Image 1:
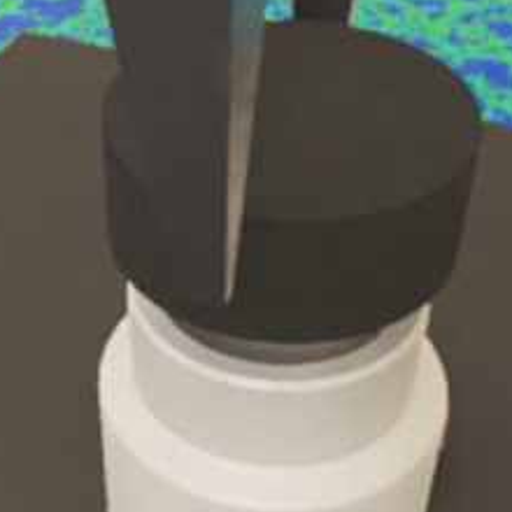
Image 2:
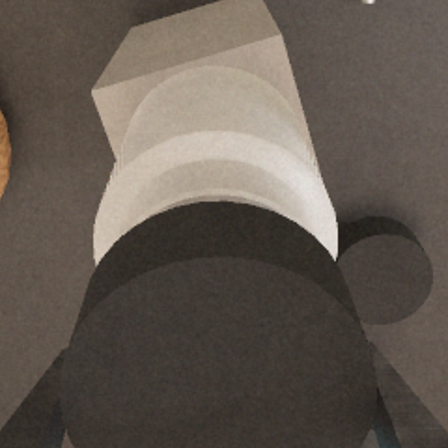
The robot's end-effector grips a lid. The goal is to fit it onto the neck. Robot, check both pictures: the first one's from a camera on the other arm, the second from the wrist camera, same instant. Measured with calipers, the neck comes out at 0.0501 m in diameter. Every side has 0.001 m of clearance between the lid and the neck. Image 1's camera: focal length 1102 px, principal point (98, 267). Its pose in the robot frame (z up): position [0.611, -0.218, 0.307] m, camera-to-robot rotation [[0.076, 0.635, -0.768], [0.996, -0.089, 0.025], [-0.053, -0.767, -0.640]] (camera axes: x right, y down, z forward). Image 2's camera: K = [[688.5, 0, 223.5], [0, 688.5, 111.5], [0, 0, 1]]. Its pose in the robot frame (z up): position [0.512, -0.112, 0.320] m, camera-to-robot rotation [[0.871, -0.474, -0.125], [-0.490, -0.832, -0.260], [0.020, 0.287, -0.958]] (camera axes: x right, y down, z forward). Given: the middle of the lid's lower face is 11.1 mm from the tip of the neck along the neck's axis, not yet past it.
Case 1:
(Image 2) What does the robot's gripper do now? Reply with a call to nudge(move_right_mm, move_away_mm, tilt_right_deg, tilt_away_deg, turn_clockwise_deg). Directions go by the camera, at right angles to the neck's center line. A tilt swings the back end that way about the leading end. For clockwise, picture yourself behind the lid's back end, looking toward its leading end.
nudge(0.0, 0.0, 0, 0, 0)
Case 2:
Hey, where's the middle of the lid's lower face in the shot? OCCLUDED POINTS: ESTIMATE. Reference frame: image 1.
(279, 226)
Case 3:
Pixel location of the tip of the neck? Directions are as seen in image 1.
(276, 278)
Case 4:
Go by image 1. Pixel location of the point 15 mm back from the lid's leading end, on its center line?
(285, 148)
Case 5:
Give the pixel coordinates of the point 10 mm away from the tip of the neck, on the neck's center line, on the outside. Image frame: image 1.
(279, 231)
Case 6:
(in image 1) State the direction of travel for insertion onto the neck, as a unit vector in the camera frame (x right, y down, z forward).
[0.05, 0.77, 0.64]
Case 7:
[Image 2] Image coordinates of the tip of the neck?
(217, 295)
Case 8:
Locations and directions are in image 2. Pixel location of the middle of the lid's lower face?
(217, 324)
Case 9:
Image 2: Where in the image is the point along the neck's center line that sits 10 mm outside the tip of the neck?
(217, 321)
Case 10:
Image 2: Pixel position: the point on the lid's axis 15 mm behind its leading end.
(218, 371)
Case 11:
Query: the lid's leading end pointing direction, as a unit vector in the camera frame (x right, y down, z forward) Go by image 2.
[-0.02, -0.29, 0.96]
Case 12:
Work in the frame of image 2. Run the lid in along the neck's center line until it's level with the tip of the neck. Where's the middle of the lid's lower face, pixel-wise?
(217, 295)
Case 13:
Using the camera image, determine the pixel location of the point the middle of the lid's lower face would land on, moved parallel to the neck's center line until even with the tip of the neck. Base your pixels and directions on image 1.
(276, 278)
